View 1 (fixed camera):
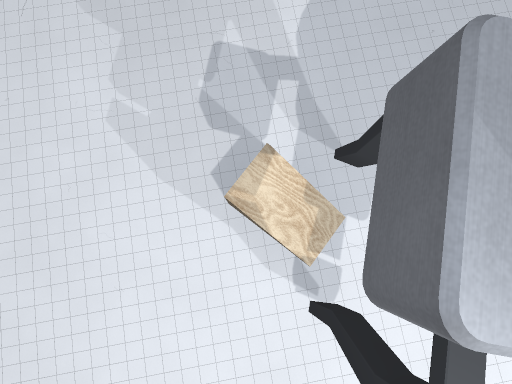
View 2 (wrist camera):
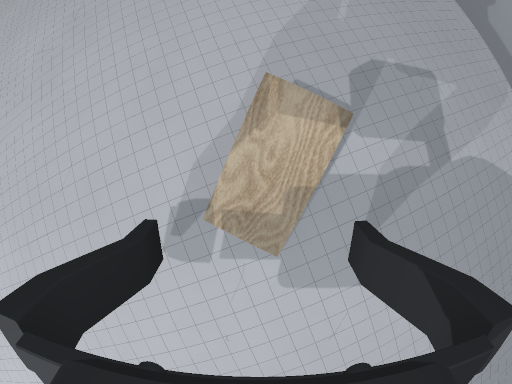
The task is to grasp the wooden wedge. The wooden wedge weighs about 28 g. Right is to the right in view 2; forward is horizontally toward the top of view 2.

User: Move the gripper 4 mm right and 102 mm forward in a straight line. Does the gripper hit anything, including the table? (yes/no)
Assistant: no
